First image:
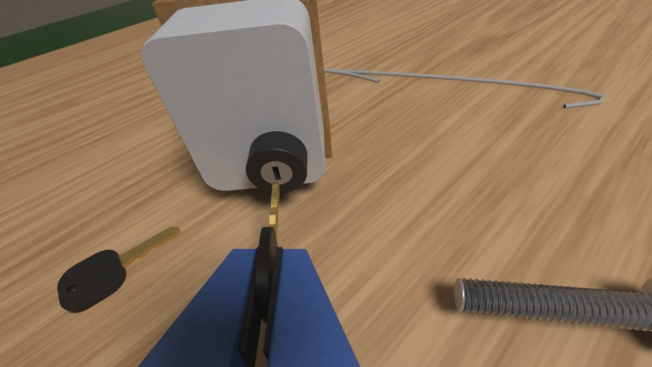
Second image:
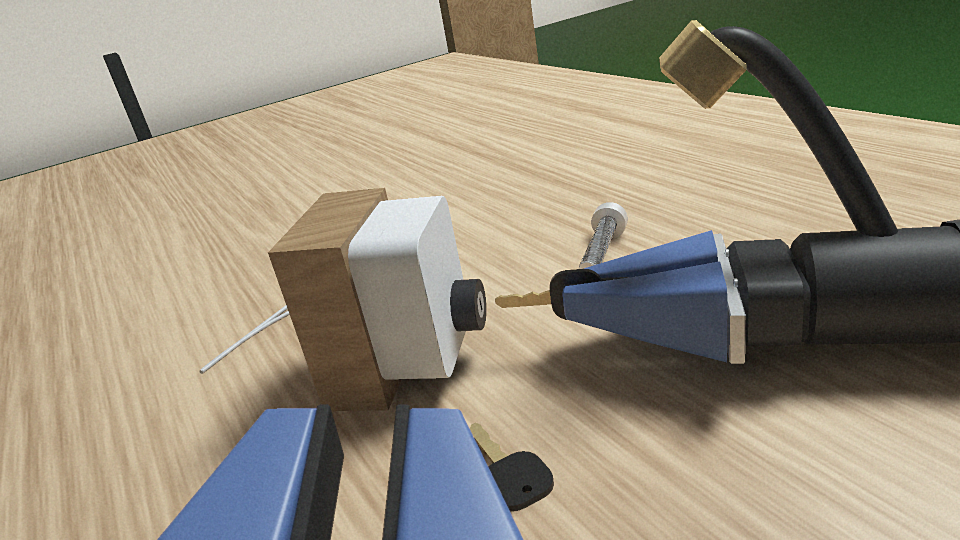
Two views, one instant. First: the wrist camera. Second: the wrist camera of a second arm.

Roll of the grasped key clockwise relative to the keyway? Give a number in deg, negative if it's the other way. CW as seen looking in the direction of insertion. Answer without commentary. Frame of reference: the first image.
6

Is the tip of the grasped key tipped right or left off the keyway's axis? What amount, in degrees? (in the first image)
left, 2 degrees

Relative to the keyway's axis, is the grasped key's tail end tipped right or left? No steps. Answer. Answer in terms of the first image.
right

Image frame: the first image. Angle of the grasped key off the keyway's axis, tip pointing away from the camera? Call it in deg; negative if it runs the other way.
1

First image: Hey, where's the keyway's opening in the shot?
[276, 173]

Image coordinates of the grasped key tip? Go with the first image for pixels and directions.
[276, 183]

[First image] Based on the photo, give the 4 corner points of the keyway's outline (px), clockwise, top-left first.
[271, 166], [277, 166], [281, 179], [275, 180]

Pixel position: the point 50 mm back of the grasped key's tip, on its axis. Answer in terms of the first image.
[267, 301]

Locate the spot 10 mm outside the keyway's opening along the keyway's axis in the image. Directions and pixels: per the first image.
[274, 190]

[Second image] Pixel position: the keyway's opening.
[480, 304]

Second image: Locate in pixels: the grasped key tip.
[495, 300]

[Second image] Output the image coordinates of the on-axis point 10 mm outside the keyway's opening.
[500, 303]

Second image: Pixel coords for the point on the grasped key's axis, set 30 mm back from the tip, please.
[555, 296]

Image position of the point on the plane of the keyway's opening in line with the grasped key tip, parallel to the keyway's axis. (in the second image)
[480, 301]

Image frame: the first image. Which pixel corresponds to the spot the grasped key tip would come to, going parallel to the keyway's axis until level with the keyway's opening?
[277, 171]
